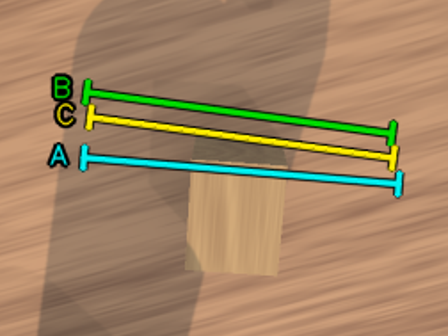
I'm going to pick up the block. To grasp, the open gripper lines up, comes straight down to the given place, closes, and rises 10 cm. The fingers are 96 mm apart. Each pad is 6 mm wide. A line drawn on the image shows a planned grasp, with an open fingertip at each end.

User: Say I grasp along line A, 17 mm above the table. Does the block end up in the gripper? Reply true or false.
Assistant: true
